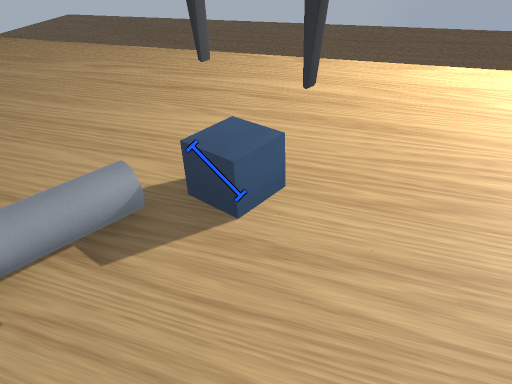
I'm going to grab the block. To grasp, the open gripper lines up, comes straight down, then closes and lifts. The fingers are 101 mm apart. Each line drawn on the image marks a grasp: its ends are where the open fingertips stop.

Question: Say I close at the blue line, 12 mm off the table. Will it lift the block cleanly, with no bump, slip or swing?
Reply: No
